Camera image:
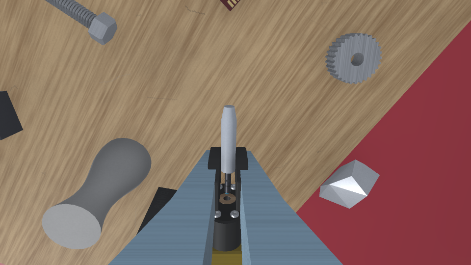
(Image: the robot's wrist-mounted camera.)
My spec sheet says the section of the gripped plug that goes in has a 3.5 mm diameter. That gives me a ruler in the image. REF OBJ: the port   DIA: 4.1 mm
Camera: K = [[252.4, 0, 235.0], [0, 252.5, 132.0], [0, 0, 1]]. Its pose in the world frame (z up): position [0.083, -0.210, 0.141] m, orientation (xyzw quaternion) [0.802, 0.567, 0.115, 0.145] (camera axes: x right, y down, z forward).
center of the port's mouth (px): (226, 198)
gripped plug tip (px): (227, 191)
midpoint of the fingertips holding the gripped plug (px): (228, 159)
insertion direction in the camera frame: [-0.02, 0.93, 0.36]
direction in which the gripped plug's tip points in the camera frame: [-0.03, 0.93, 0.37]
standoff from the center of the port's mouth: 4 mm
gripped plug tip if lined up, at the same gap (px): (227, 192)
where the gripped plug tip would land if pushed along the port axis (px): (227, 197)

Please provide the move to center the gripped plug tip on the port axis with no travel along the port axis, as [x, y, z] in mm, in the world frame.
[-0.1, -0.3, 0.7]

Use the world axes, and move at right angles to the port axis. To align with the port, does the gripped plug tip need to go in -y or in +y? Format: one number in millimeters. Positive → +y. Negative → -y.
0

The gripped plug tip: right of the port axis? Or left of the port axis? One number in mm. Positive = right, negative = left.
0

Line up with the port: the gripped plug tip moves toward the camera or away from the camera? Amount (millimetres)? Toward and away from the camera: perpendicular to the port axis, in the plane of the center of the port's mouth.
1 mm toward
